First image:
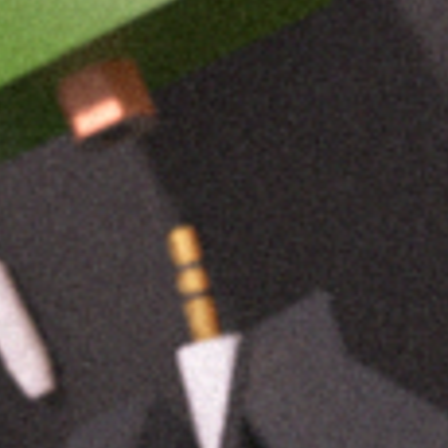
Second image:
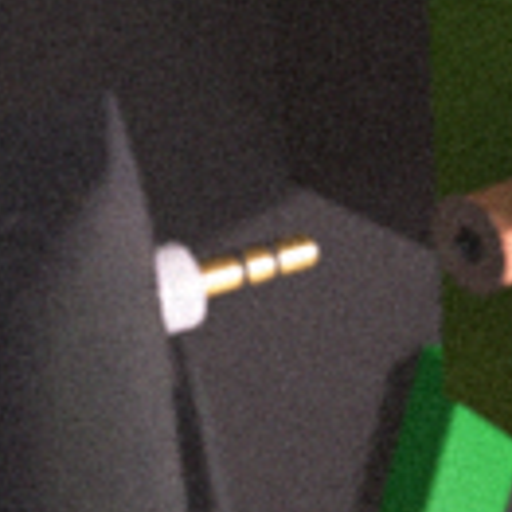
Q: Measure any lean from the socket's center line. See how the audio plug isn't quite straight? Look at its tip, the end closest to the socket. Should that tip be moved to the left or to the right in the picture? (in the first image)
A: Left
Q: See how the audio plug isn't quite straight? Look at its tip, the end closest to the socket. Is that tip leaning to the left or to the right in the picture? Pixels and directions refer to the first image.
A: Right
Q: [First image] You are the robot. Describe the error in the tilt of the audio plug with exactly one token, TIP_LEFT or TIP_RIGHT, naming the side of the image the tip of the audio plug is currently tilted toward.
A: TIP_RIGHT
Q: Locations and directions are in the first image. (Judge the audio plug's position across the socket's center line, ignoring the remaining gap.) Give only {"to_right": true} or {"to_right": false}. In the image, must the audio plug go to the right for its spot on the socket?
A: {"to_right": false}
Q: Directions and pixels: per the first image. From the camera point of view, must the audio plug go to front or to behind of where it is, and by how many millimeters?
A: To front, 8.9 mm
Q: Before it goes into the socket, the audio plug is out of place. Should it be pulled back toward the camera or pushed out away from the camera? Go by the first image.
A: Pulled back
